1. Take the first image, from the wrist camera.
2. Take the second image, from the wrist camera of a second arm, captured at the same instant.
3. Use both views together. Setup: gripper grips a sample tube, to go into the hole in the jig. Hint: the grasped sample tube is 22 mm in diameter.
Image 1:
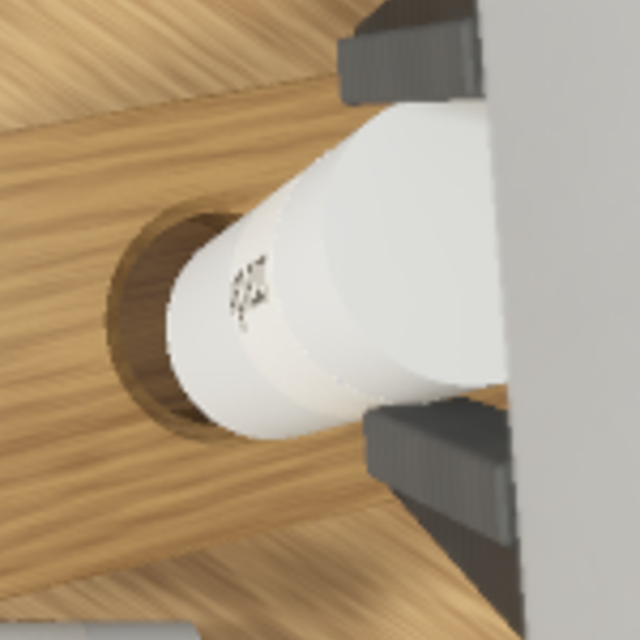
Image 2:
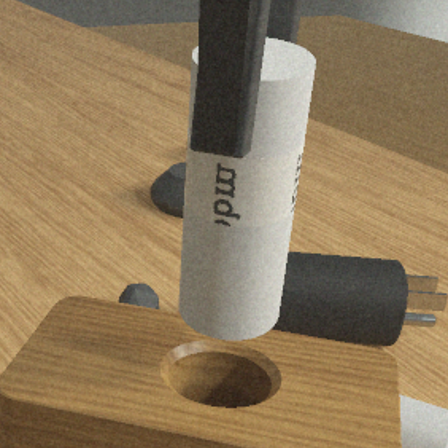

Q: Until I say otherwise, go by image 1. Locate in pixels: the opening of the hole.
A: [226, 317]
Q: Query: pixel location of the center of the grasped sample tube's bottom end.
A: [267, 331]
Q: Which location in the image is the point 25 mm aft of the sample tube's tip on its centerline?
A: [337, 297]
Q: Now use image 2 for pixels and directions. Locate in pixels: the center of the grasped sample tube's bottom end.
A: [228, 312]
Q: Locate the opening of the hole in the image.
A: [220, 371]
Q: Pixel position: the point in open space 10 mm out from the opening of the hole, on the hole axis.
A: [225, 334]
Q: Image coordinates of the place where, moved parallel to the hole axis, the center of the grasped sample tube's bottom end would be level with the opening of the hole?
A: [221, 369]
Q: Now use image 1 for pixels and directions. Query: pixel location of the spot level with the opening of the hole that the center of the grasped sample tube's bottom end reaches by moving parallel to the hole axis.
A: [229, 327]
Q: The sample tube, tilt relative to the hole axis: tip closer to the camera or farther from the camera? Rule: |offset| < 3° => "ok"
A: ok
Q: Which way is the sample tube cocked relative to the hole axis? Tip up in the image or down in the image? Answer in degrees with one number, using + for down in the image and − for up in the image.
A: 8
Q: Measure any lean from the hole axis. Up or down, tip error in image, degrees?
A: Down 8°
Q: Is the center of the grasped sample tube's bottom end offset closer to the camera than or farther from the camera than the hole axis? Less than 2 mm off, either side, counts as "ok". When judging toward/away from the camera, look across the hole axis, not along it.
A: ok
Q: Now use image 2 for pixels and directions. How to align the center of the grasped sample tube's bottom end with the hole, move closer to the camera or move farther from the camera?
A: closer
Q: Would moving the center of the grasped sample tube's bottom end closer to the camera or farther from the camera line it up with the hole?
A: closer
